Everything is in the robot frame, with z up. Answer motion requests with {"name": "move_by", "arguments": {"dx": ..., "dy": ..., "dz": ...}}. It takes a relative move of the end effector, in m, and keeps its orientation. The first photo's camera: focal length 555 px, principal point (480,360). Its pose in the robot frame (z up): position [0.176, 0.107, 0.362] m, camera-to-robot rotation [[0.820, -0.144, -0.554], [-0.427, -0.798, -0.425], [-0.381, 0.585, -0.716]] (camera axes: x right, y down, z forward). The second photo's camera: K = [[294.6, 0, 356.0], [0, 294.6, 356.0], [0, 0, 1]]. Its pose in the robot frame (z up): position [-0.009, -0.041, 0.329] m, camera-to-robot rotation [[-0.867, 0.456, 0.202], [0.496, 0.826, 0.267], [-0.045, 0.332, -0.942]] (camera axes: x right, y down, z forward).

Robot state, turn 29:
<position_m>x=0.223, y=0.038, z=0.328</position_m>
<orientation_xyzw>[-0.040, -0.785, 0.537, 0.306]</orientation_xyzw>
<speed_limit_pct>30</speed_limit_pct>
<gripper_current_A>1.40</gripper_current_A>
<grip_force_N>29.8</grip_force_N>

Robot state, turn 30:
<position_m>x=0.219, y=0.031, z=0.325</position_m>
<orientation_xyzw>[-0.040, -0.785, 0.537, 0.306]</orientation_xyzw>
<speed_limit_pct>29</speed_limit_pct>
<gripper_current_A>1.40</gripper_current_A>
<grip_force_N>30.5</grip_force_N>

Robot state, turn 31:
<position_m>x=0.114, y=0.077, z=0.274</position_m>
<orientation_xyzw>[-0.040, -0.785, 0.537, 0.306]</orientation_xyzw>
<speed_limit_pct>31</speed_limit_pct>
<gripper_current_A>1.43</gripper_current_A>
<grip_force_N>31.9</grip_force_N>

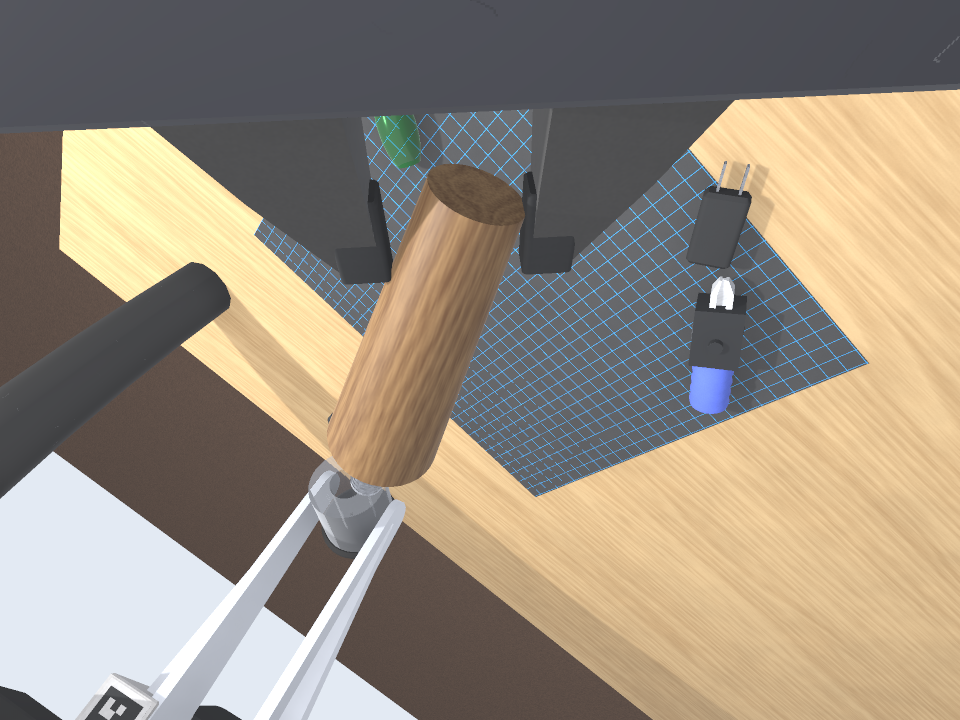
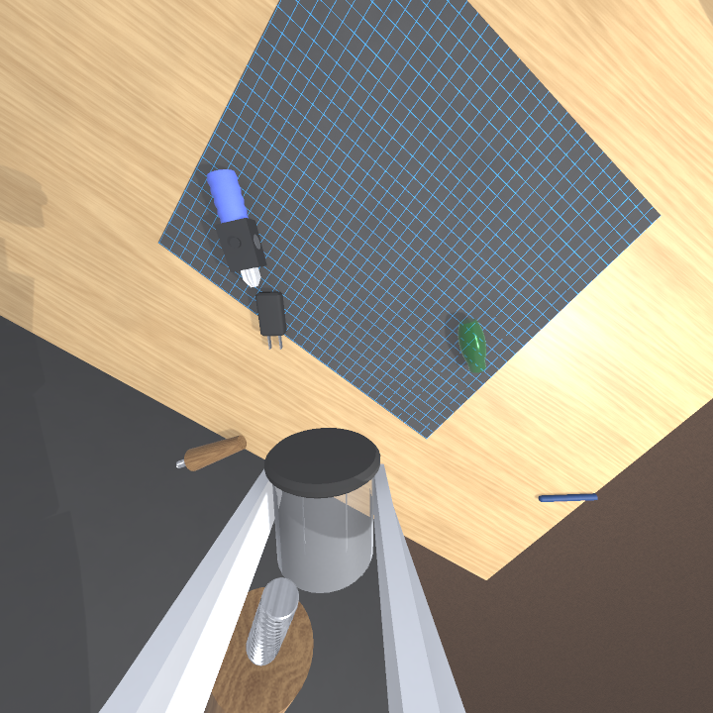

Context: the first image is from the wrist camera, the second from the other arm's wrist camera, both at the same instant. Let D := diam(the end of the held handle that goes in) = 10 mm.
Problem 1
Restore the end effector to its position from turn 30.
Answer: {"name": "move_by", "arguments": {"dx": 0.105, "dy": -0.046, "dz": 0.051}}
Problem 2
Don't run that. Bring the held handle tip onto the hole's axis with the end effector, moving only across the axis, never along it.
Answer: {"name": "move_by", "arguments": {"dx": -0.010, "dy": 0.006, "dz": -0.003}}
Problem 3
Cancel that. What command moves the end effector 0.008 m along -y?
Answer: {"name": "move_by", "arguments": {"dx": 0.000, "dy": -0.008, "dz": 0.000}}
